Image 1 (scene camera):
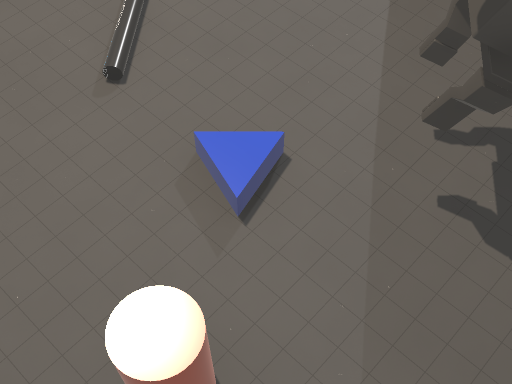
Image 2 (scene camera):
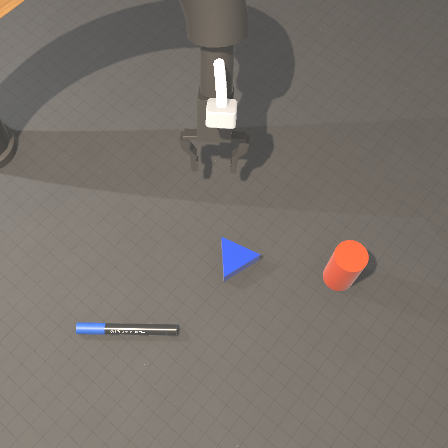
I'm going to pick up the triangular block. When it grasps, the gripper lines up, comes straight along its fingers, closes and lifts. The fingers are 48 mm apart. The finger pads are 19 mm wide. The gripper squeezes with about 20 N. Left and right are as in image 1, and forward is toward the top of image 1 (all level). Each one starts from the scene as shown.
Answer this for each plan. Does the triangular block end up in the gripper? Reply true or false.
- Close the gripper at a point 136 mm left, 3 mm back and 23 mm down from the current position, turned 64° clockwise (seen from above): false
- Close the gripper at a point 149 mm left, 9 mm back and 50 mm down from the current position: false
